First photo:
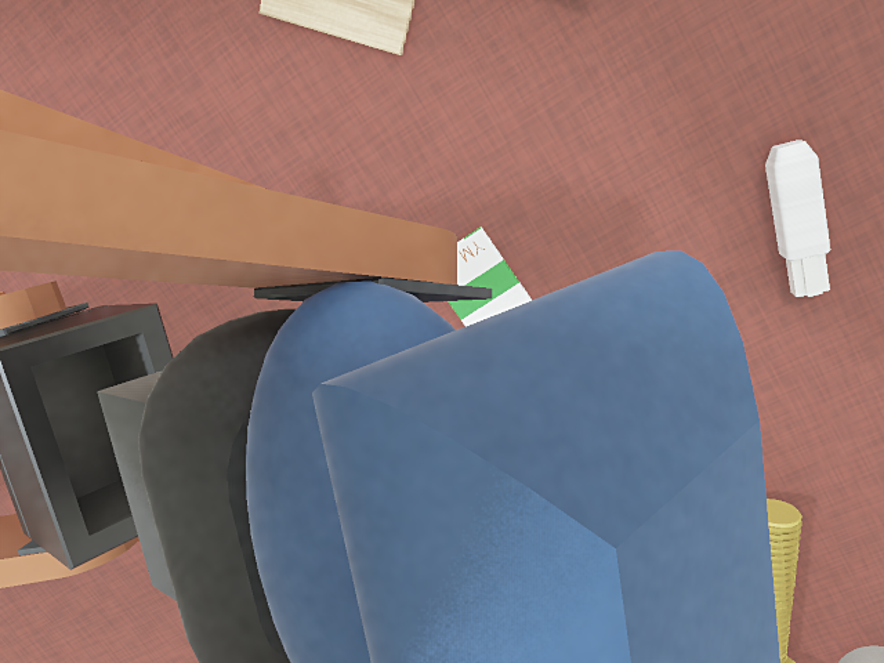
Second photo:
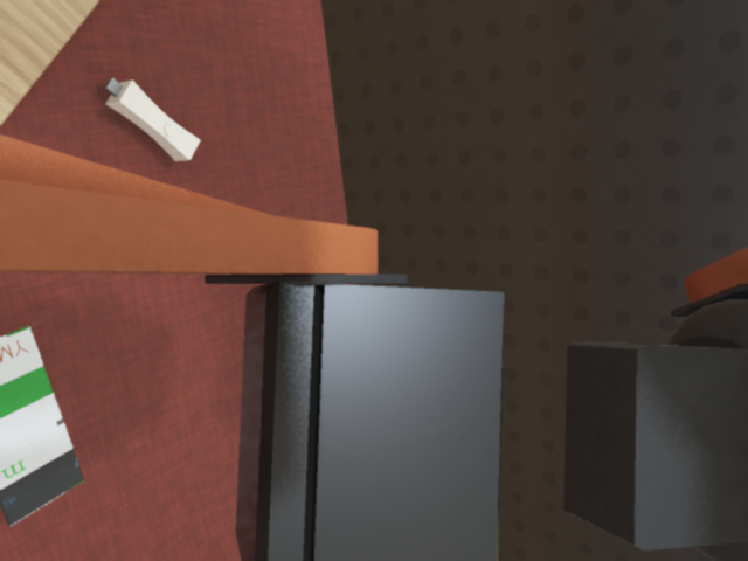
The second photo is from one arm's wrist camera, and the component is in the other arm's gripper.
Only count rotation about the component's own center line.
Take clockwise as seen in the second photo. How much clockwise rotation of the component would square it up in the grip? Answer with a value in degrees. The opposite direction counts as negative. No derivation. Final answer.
-16
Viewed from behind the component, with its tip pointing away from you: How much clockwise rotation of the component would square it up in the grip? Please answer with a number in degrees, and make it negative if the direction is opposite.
16
